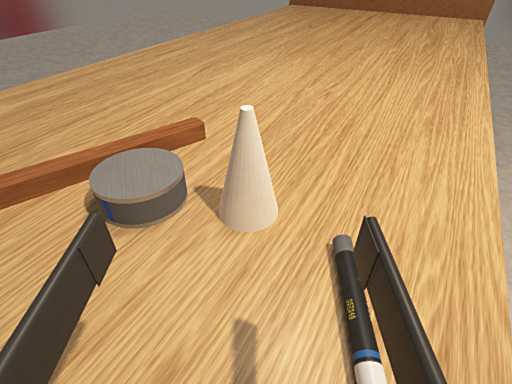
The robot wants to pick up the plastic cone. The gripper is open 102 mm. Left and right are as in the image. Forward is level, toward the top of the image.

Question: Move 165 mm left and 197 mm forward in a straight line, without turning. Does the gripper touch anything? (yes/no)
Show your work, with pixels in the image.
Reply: Path of the gripper's tip: (233, 233) to (64, 76)
Height above the table: 109 mm to 109 mm
Nothing is in the way.
Answer: no
